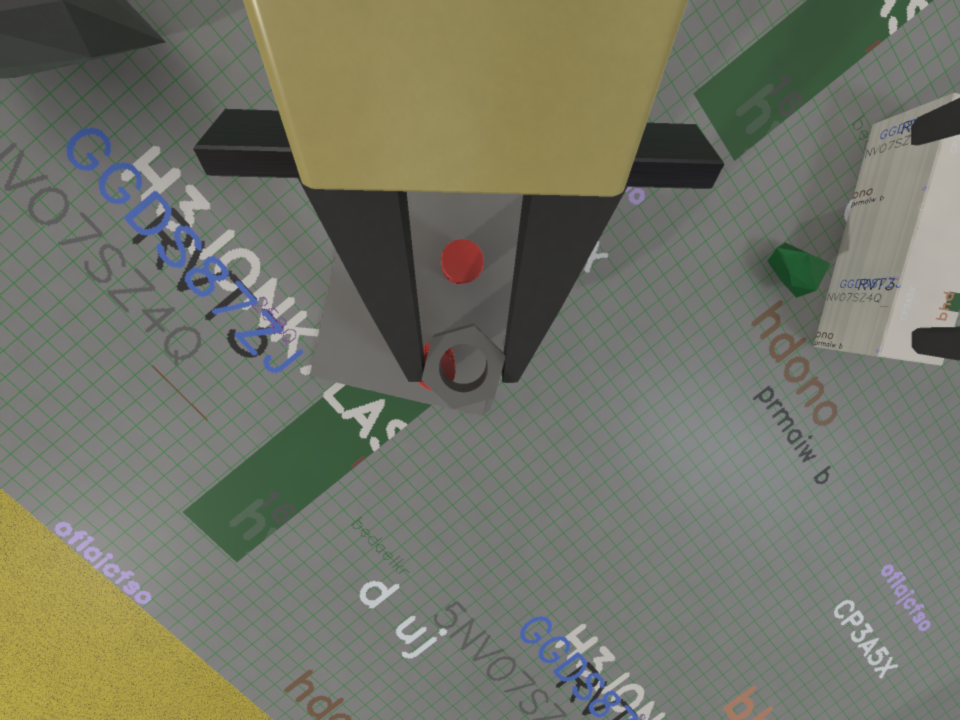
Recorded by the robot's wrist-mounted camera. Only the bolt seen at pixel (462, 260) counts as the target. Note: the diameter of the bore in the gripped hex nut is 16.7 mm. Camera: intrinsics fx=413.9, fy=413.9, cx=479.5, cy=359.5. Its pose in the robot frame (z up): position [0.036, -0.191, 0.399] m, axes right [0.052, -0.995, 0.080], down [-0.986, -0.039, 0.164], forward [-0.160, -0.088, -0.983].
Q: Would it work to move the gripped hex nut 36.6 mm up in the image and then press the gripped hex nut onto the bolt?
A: No. Tilt the gripped hex nut's back end 2° right, pivoting on its lower end. Then make that move, and push it straight on.

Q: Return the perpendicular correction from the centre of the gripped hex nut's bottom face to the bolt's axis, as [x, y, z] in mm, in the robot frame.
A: [36.5, 2.0, 0.0]

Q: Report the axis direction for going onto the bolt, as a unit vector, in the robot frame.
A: [0.00, 0.00, -1.00]

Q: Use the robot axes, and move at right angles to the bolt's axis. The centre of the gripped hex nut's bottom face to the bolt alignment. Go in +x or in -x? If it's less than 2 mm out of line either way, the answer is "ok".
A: +x

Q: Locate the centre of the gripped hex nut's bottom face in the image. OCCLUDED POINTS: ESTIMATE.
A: (463, 361)

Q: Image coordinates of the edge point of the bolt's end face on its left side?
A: (442, 260)

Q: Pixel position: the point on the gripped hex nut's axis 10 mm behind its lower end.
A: (463, 366)

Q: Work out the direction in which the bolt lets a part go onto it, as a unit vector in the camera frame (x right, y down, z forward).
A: [-0.08, -0.16, 0.98]

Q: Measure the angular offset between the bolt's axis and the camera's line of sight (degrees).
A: 5

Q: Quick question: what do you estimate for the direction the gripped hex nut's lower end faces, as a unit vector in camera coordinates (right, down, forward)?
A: [-0.04, -0.16, 0.99]

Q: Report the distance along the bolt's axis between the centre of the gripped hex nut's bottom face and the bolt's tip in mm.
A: Can't tell exactly when looking along the axis: probably 0 to 9 mm. A side view would settle it.
